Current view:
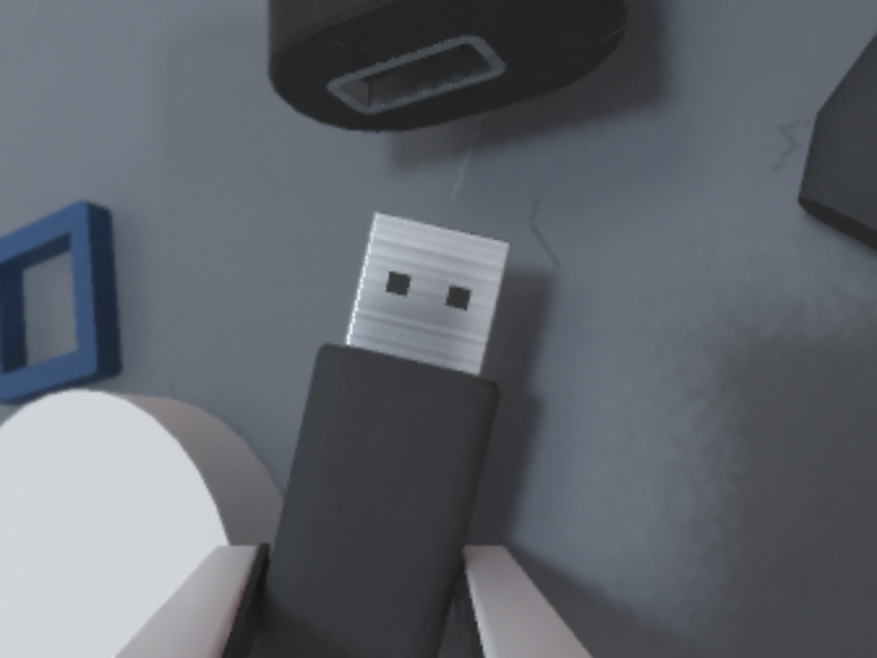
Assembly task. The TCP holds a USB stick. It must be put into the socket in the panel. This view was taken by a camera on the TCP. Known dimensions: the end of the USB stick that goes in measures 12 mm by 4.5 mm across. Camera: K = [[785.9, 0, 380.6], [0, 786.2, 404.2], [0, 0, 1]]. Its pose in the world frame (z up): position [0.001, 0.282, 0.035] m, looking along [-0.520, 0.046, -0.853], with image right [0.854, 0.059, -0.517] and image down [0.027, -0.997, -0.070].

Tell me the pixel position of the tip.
[441, 230]
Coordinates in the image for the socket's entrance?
[414, 77]
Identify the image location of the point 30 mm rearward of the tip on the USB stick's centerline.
[365, 558]
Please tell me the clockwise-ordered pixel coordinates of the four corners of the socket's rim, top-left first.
[336, 85], [469, 40], [495, 69], [368, 108]
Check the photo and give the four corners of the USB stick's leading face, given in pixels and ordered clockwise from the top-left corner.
[375, 209], [512, 240], [504, 249], [376, 219]
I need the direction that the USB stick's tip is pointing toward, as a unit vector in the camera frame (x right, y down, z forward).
[0.22, -0.97, -0.04]
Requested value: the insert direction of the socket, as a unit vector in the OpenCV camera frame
[-0.02, -1.00, 0.09]
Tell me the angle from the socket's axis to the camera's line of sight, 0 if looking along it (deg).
62°
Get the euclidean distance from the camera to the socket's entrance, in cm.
7.3 cm
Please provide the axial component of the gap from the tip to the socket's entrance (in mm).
12.4 mm
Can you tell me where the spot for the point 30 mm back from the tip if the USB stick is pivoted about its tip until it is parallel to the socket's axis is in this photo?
[452, 576]
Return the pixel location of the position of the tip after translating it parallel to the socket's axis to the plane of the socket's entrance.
[437, 94]
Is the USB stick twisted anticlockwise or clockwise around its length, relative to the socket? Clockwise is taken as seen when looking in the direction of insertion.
Clockwise
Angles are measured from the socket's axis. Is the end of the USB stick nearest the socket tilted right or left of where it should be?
right
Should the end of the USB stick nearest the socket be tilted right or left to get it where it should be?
left
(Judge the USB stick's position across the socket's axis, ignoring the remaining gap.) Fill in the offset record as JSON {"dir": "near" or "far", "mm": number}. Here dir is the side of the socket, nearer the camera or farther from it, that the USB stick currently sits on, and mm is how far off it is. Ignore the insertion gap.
{"dir": "far", "mm": 3.2}
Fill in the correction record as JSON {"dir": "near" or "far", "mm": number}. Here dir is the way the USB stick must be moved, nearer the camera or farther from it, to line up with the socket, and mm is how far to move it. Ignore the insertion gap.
{"dir": "near", "mm": 3.2}
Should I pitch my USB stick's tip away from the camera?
Yes.
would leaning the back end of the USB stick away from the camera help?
no
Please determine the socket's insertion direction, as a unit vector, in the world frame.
[-0.09, 1.00, 0.00]
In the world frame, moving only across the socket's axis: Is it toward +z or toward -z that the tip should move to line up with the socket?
+z
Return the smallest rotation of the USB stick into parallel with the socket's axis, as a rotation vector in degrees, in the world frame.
[1, 0, 16]
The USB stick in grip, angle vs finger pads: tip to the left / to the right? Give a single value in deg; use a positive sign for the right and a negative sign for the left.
13
